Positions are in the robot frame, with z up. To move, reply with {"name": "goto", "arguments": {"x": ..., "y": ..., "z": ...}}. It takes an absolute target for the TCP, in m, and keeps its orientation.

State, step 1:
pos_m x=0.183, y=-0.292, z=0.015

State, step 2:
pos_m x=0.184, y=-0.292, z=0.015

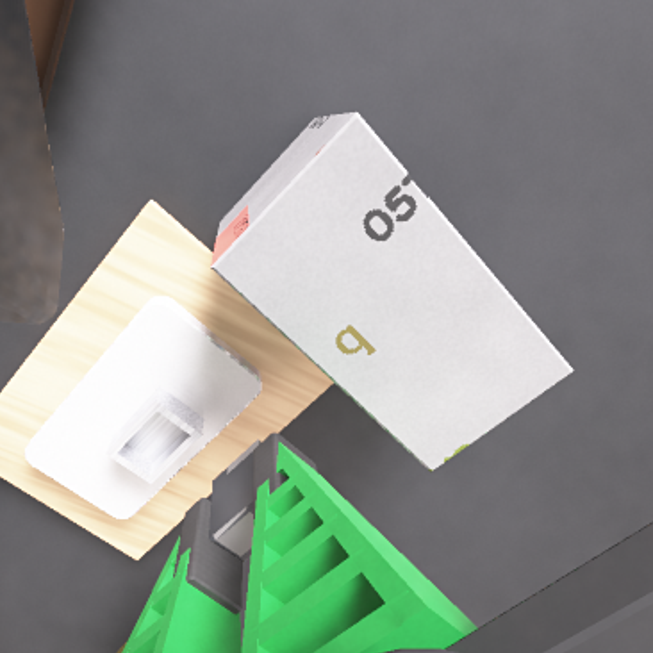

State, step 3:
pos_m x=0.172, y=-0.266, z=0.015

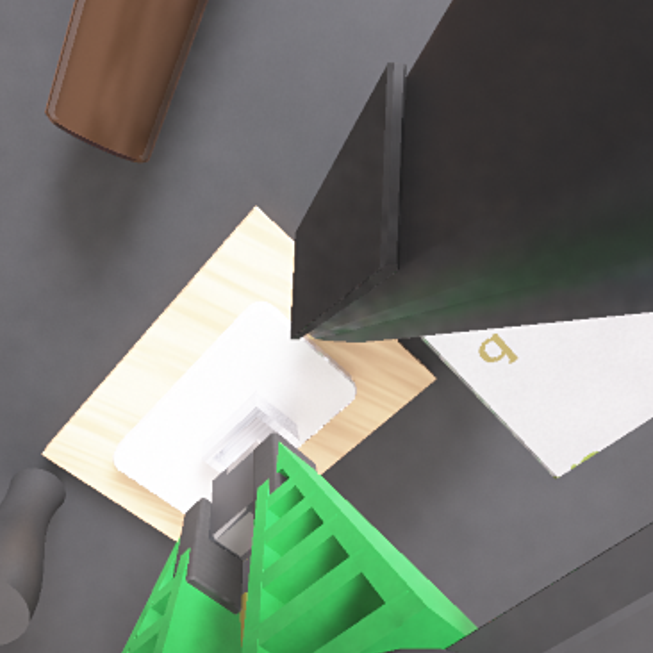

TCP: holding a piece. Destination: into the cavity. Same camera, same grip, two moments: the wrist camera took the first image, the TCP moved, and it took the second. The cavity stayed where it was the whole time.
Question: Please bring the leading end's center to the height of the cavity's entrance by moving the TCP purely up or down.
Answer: {"name": "goto", "arguments": {"x": 0.172, "y": -0.266, "z": 0.006}}
